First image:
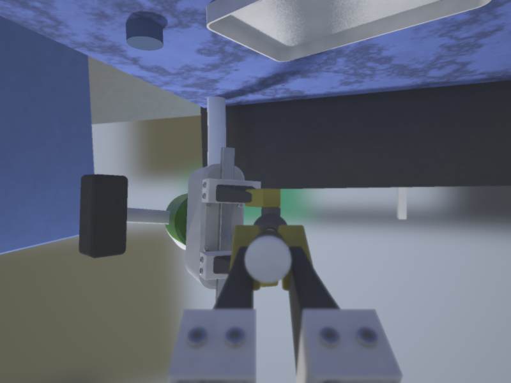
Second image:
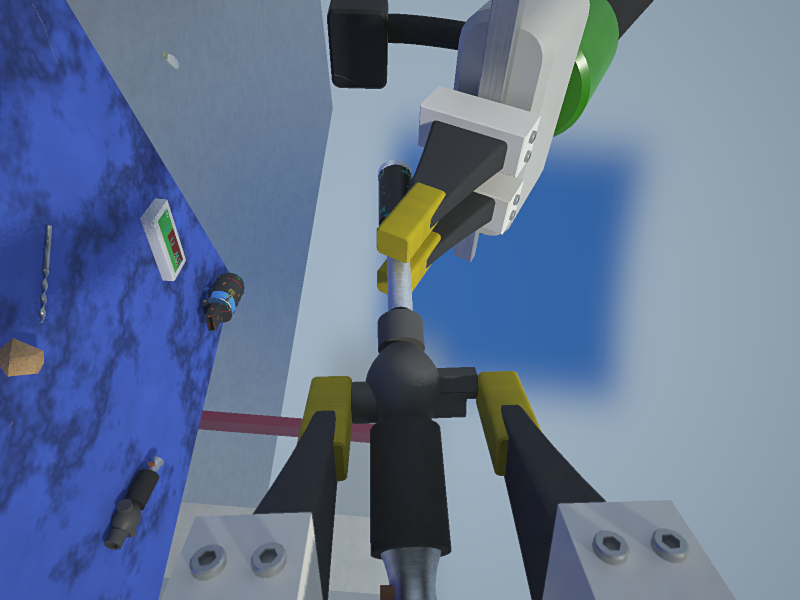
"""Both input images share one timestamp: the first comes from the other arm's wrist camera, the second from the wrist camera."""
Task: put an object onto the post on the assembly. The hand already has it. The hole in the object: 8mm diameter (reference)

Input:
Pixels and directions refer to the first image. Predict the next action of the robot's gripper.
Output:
It's lined up and straight, so push it straight on.
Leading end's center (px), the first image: [270, 235]
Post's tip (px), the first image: [269, 236]
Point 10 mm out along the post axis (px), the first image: [270, 234]
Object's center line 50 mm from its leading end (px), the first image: [270, 228]
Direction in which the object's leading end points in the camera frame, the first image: [-0.05, -0.05, -1.00]
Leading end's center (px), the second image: [400, 321]
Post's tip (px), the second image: [400, 314]
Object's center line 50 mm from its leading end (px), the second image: [408, 496]
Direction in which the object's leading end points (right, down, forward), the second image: [-0.04, -0.80, 0.60]
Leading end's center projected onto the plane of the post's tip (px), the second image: [399, 314]
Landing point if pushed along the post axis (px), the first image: [270, 236]

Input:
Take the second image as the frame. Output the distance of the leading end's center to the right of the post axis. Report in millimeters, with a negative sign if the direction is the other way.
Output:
0
